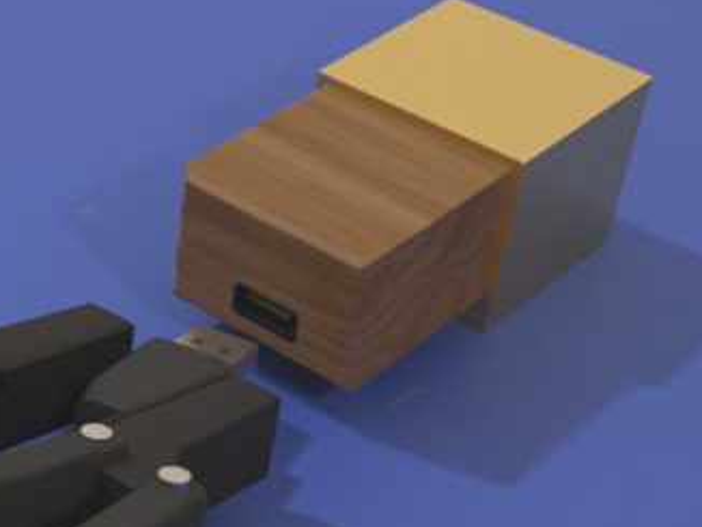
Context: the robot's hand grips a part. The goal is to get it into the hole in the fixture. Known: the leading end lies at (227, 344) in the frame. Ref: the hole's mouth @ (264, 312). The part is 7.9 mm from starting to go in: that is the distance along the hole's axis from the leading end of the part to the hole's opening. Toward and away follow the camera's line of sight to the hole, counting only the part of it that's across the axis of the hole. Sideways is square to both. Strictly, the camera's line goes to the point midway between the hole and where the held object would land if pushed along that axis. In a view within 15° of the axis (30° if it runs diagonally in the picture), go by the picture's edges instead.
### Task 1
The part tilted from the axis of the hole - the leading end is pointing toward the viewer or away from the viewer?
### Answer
Away
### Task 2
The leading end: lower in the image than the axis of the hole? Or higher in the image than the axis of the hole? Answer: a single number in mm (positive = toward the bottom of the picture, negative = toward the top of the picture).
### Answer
1.1
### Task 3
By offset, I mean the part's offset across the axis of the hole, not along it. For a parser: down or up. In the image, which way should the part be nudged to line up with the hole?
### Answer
up
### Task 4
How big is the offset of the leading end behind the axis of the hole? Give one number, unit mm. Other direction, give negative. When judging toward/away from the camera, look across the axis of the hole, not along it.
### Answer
3.5
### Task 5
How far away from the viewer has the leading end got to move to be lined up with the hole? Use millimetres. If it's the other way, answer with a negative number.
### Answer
-3.5
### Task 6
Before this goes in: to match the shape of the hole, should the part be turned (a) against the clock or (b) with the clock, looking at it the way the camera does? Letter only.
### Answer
b
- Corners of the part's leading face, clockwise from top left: (198, 322), (259, 343), (257, 366), (197, 345)
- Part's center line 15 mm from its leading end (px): (181, 380)
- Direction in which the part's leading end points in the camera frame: [0.60, -0.43, 0.67]
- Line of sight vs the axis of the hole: 47°
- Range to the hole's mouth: 32.3 cm
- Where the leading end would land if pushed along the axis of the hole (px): (256, 325)
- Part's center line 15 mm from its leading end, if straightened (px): (171, 382)
